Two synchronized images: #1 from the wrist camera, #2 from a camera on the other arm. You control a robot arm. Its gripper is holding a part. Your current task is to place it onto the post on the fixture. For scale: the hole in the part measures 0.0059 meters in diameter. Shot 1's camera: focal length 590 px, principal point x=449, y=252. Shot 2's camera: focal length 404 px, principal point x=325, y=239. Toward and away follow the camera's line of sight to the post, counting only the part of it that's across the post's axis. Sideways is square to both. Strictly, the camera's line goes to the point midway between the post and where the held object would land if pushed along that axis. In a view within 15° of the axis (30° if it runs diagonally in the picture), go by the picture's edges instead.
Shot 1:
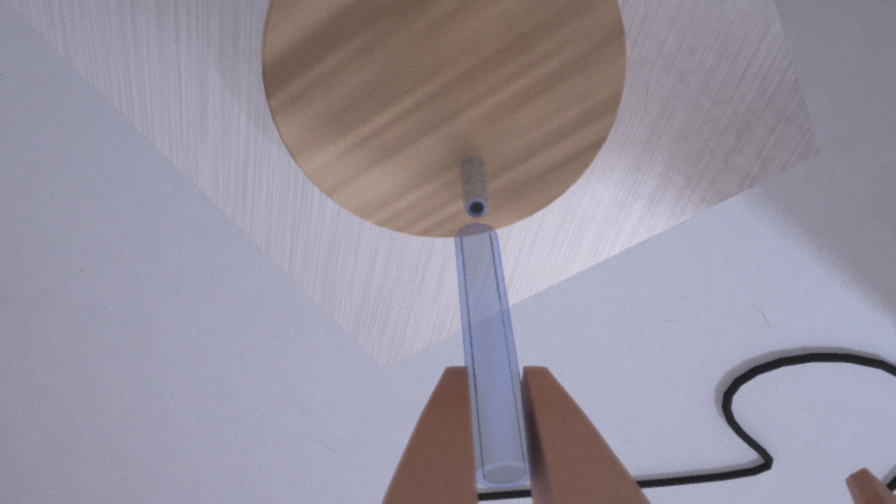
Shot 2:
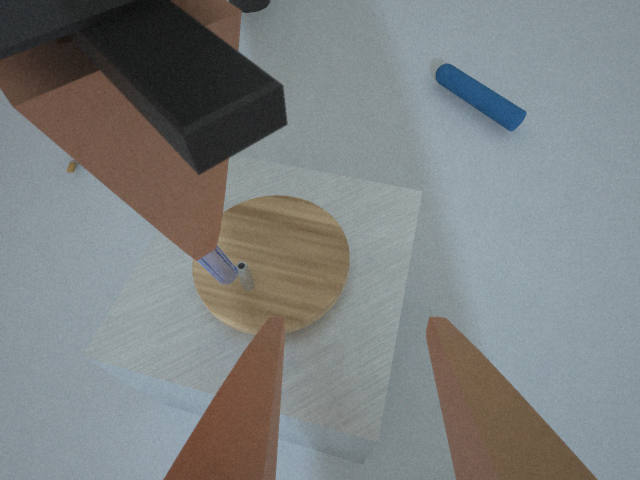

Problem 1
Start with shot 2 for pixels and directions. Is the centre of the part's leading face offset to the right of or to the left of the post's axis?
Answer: Left

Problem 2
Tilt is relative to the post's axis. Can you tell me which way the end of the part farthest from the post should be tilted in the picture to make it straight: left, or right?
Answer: Right

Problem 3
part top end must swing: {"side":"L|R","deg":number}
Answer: {"side":"R","deg":8.7}

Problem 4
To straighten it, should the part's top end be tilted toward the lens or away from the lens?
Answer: Away from the lens, 4.8 degrees.

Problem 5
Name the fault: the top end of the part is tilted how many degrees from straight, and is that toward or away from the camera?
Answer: 4.8 degrees toward the camera

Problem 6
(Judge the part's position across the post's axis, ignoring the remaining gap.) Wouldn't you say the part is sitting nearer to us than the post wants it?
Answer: Yes

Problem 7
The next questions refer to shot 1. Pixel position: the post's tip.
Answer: x=476, y=207

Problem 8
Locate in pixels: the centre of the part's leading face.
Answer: x=476, y=238

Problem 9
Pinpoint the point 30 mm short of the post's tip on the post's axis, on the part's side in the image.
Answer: x=487, y=314

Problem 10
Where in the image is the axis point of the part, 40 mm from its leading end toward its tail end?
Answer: x=499, y=429

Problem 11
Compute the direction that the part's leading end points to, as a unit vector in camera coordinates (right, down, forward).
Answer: [-0.05, -0.71, 0.71]

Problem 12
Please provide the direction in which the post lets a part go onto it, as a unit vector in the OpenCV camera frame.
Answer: [-0.01, -0.58, 0.82]

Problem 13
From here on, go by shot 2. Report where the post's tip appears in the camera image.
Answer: x=241, y=266

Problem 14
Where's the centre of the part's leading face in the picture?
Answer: x=227, y=274

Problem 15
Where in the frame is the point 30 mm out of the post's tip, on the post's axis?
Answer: x=224, y=220

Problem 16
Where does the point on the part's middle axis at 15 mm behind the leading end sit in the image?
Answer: x=213, y=259

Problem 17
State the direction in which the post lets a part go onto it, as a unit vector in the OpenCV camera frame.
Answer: [0.01, 0.56, 0.83]

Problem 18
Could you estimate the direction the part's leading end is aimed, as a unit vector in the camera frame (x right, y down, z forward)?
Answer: [0.11, 0.43, 0.90]

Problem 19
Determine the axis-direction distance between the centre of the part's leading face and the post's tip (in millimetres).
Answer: 0.8 mm

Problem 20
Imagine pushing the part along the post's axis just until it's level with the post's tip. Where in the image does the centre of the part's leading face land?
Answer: x=227, y=275

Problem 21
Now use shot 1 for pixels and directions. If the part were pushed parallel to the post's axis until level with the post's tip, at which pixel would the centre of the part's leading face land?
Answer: x=475, y=235
